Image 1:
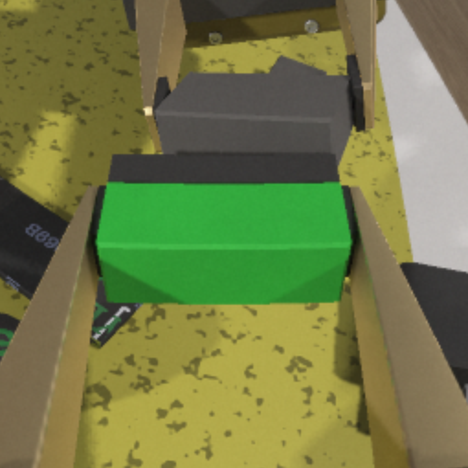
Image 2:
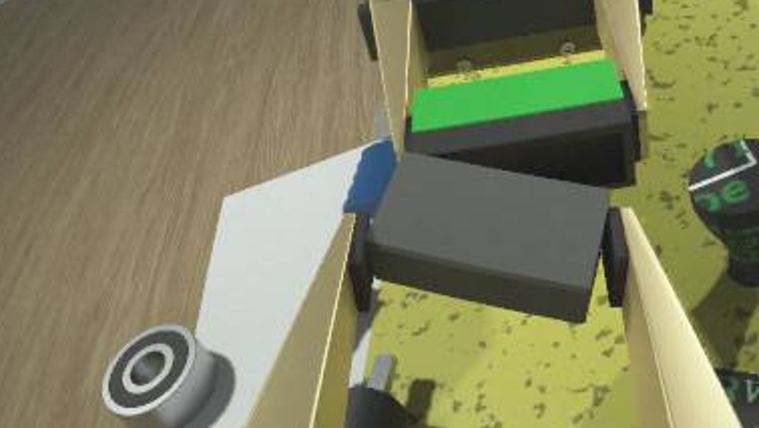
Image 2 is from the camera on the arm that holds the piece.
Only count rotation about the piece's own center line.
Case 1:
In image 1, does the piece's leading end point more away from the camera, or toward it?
toward

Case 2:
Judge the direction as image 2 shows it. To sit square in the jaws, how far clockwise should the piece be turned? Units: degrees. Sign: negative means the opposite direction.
2

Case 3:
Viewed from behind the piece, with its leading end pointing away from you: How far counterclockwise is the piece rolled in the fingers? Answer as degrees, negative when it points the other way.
2
